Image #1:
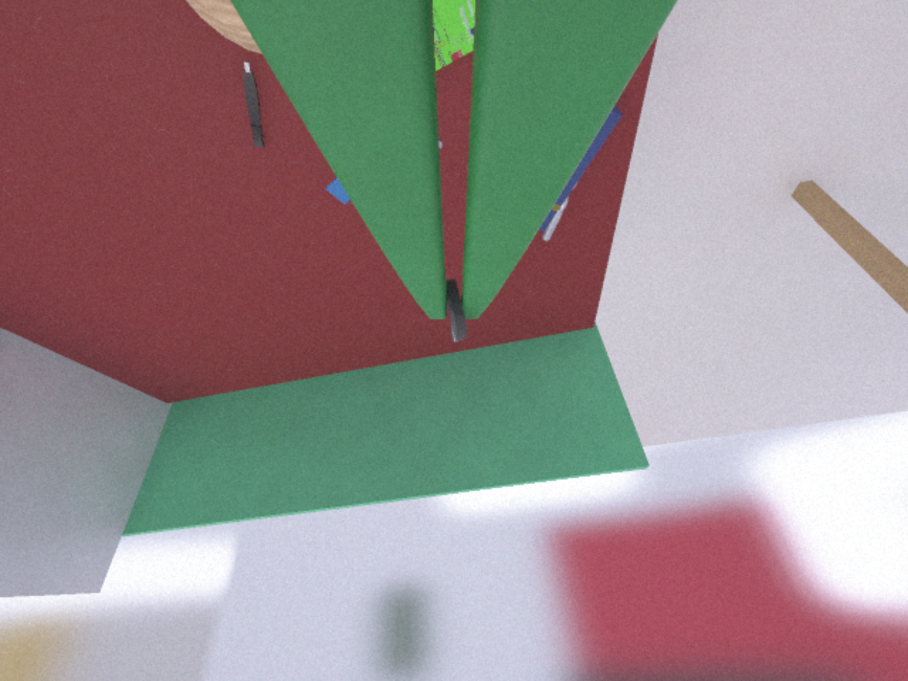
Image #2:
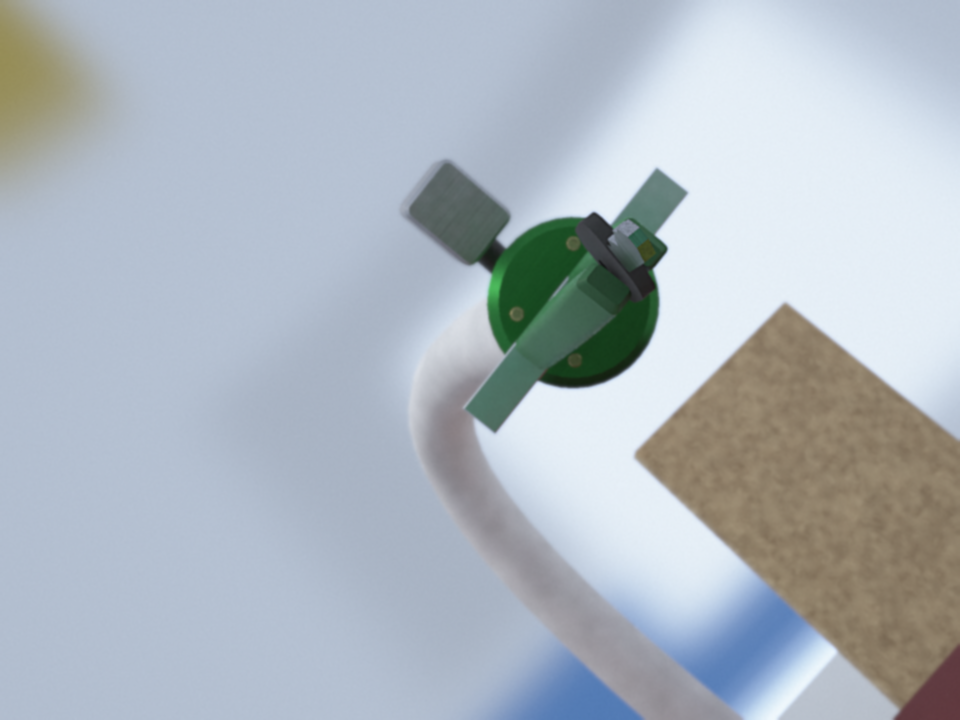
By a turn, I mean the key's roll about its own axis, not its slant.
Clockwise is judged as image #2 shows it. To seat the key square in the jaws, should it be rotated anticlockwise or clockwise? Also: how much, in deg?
Anticlockwise, 12 deg
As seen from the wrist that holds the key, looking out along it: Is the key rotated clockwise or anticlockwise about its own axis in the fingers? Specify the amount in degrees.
Anticlockwise, 12 deg
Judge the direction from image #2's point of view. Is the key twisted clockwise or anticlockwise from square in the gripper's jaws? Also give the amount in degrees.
Clockwise, 12 deg
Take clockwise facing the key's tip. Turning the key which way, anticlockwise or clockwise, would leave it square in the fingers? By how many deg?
Anticlockwise, 12 deg
